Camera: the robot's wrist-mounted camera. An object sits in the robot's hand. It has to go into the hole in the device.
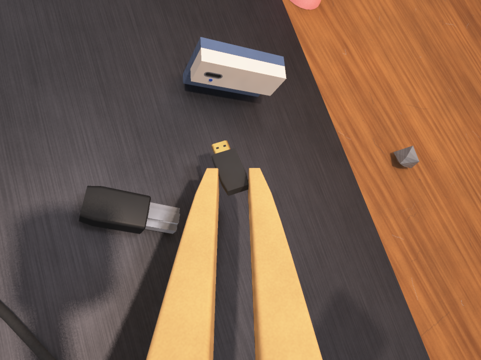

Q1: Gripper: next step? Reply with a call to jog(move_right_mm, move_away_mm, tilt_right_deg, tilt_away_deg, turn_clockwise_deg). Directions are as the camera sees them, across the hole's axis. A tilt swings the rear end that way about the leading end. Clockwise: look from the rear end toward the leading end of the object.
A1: jog(-1.1, 3.0, -15, 14, 23)
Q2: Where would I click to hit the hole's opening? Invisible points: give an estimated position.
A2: (213, 75)
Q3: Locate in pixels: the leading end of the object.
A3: (219, 143)
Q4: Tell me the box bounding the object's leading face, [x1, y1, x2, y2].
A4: [211, 140, 227, 146]
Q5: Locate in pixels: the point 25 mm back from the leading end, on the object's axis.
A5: (235, 184)
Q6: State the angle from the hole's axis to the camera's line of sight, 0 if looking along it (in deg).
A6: 55.3°
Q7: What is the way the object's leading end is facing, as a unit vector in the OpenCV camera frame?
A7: [-0.33, -0.79, 0.51]
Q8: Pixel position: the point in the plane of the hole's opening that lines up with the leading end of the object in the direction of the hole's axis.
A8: (215, 71)
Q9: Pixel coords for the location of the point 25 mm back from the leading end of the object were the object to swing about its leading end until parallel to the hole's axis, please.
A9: (221, 192)
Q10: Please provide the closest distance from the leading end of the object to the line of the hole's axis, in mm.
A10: 3.2 mm
